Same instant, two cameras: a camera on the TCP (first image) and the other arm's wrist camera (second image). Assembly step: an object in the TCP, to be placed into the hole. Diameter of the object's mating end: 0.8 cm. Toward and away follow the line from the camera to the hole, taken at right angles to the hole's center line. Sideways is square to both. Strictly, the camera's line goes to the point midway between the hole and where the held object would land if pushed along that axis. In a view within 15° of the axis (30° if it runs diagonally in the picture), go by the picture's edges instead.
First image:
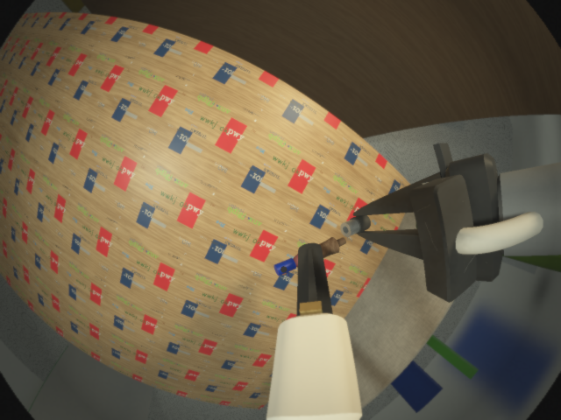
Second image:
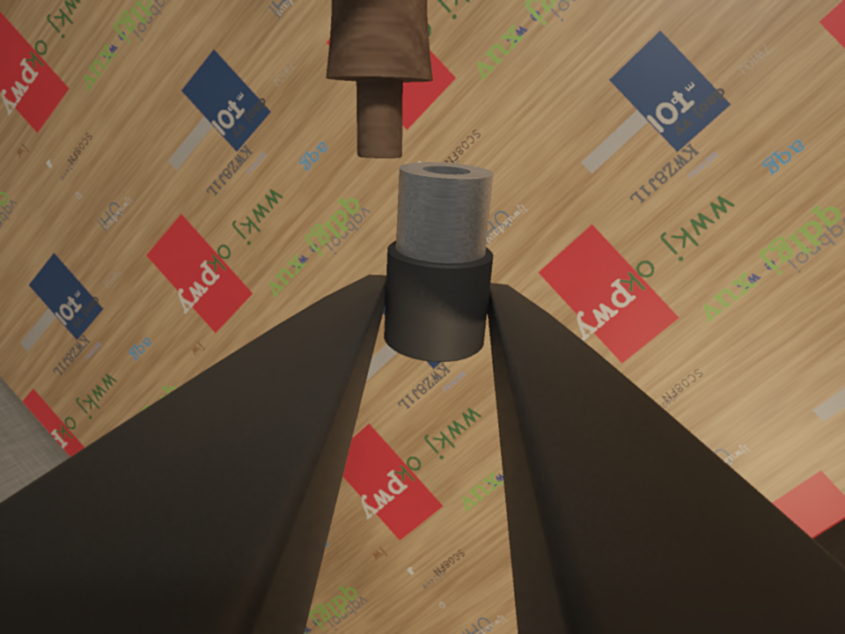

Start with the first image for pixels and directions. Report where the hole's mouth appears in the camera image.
(345, 229)
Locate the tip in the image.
(343, 240)
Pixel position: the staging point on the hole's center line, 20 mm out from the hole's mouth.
(331, 235)
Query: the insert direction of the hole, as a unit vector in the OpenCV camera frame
[0.88, -0.24, 0.40]
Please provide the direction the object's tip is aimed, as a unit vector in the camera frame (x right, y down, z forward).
[0.90, -0.29, 0.32]
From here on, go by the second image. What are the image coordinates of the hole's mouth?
(446, 170)
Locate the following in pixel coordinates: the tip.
(379, 157)
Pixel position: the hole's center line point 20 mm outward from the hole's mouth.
(455, 40)
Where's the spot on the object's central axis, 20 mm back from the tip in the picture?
(379, 34)
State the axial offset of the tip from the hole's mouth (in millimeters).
0.5 mm
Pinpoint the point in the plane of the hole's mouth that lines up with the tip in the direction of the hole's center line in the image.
(379, 160)
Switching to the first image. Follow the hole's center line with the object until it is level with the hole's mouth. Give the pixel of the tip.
(344, 240)
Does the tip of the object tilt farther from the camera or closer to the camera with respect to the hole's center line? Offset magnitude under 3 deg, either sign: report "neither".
closer
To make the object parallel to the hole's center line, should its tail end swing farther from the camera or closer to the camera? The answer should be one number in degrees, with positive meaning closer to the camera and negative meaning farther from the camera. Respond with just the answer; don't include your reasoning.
5
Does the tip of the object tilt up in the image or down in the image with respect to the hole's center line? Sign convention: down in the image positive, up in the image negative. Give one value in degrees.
-1
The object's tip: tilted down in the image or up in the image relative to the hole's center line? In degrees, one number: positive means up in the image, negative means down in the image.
1
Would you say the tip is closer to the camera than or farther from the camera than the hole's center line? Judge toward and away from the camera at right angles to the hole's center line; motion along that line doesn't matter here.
farther
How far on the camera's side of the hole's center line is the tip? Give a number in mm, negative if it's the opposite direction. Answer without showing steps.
-9.0
